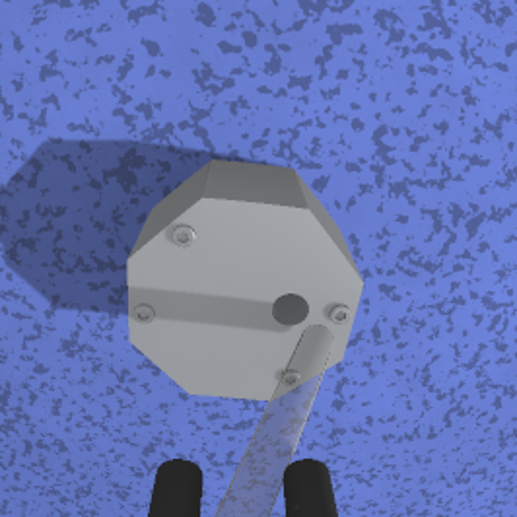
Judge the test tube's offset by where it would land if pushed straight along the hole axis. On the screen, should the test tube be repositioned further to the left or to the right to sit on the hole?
It should be repositioned further to the left.

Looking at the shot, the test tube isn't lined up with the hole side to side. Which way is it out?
Right

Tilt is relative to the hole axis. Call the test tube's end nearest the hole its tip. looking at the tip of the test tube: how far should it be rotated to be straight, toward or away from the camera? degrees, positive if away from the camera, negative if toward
-5°

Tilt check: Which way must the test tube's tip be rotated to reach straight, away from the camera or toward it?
The tip must be rotated 5° toward the camera.

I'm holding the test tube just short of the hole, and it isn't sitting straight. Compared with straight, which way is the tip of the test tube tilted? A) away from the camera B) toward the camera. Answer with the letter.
A

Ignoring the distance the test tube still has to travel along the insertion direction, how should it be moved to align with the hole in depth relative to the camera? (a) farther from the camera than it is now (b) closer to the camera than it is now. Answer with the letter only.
b

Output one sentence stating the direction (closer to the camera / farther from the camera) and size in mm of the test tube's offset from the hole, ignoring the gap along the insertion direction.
The test tube is 6.7 mm farther from the camera.

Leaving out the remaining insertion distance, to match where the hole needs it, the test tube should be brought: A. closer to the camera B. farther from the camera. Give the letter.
A

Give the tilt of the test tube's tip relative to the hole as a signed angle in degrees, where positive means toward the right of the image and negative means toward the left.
+19°

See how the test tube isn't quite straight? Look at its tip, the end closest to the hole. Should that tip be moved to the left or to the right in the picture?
Left

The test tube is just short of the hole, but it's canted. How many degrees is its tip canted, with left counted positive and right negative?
-19°
